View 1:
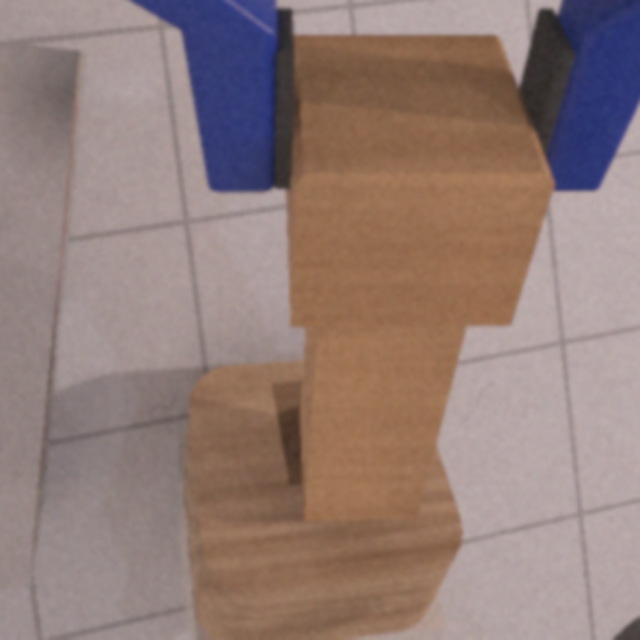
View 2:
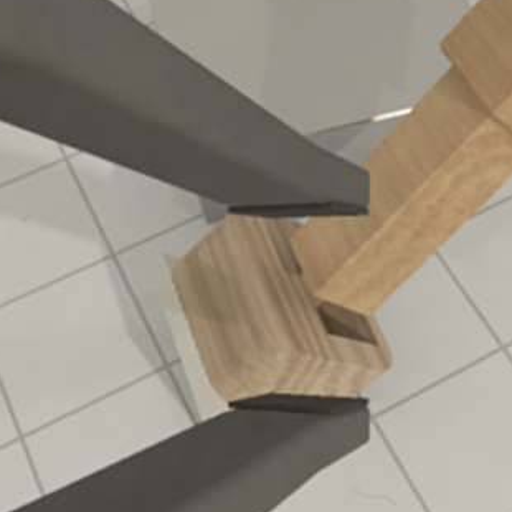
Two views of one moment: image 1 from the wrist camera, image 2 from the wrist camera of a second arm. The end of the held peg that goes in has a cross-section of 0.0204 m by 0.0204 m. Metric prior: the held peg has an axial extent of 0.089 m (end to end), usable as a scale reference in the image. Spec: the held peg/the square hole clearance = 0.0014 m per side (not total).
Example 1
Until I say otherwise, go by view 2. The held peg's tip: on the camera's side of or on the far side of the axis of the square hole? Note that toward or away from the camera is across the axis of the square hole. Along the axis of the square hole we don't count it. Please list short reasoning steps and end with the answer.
View 2: tip at (328, 278), square hole at (338, 305)
View 1: tip at (356, 466), square hole at (334, 426)
Let g be the gap along the axis, d the offset away from view 2's camera, and s the offset downward in view 2
s ≈ -7.2 mm
In view 2 it looks 2.6 mm out along the axis: 0.9 g + 0.43 d + 0.01 s = 2.6
In view 1 it looks 5.8 mm across the axis (right is positive): -0.85 d + 0.53 s = 5.8
Solving: g = 8.4 mm, d = -11.3 mm
So: camera's side
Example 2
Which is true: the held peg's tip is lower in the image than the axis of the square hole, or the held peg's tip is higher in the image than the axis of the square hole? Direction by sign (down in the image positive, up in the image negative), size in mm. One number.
-7.2
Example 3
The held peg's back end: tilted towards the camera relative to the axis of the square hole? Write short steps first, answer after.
Tip at (328, 278)
50 mm back along its center line: (462, 142)
If it were straight, that would be at (474, 157)
The difference has a component of 1.9 px away from the camera
At about 0.96 px/mm, that's 1.9 / 0.96 = 2.0 mm
Its back end leans asin(2.0 / 50) = 2° that way, so its tip points towards the camera
So: no
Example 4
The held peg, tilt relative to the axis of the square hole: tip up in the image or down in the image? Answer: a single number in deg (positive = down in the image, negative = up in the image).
5
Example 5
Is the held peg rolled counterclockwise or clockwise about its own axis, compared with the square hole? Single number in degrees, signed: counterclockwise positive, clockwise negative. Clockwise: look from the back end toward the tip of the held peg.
-8
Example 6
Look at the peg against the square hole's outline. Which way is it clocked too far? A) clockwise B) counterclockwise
A
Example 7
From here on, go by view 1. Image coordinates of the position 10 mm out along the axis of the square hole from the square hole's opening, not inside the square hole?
(342, 399)
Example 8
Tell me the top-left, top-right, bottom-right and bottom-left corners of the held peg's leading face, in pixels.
(300, 417), (403, 416), (417, 519), (304, 520)
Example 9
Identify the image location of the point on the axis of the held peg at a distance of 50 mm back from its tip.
(380, 300)
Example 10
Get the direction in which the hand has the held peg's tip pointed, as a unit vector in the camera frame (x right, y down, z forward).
[-0.01, 0.76, 0.65]
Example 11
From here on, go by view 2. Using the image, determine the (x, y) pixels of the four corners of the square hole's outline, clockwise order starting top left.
(296, 263), (348, 280), (379, 346), (327, 334)
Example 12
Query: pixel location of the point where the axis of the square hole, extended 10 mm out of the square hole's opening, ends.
(364, 284)
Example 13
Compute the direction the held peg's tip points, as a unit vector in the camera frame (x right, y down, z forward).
[-0.67, 0.66, 0.34]
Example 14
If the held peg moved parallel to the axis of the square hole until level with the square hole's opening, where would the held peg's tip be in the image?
(306, 296)
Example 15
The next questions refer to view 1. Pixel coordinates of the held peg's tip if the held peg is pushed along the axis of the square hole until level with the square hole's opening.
(349, 488)
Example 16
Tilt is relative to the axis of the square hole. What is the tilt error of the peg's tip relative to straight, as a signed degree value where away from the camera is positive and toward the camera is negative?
+4°
